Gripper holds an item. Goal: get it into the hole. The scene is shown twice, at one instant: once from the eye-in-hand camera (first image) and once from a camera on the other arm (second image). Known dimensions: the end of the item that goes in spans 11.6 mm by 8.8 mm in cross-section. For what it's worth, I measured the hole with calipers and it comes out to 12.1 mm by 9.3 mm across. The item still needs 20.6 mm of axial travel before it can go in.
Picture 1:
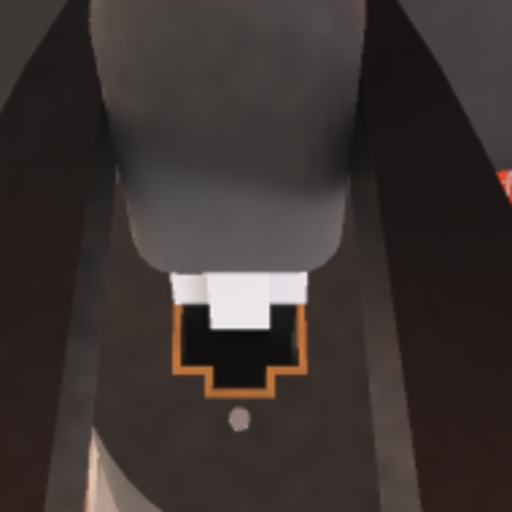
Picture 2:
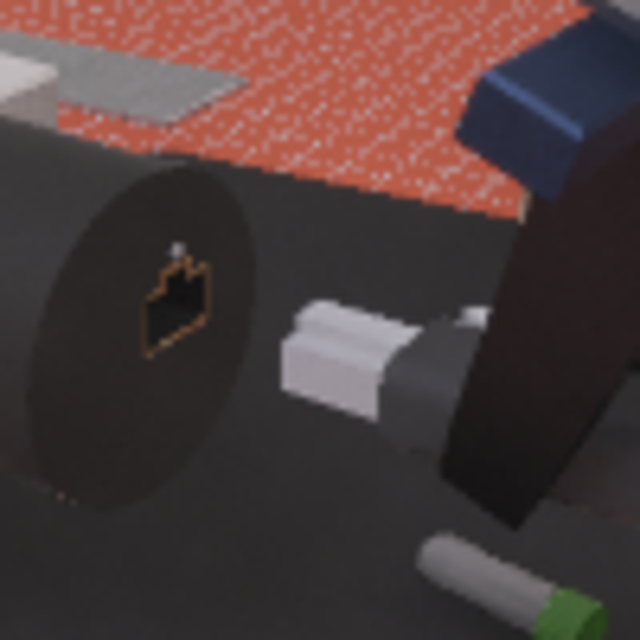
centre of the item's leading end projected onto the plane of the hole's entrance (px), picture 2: [176, 302]
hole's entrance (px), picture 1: [239, 330]
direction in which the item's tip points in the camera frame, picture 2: [-0.81, -0.21, 0.55]
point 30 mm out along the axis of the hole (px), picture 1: [240, 215]
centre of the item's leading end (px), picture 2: [306, 346]
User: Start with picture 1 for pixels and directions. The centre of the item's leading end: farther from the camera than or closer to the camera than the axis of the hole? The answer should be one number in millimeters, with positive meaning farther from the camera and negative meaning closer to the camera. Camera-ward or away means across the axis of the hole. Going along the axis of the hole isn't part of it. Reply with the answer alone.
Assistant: -1.0
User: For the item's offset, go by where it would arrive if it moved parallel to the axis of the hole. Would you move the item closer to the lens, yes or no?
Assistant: No
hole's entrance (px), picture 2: [176, 308]
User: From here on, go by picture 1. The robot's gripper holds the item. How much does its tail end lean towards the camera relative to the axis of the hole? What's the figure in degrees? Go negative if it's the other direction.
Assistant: 0
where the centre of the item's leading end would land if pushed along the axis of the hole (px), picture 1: [239, 340]
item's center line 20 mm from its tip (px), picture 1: [236, 176]
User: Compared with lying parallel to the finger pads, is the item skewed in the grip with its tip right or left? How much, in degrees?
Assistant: 1° right
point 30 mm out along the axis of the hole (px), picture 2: [370, 375]
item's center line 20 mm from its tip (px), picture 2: [448, 390]
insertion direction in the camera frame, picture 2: [-0.80, -0.22, 0.56]
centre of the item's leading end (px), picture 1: [240, 267]
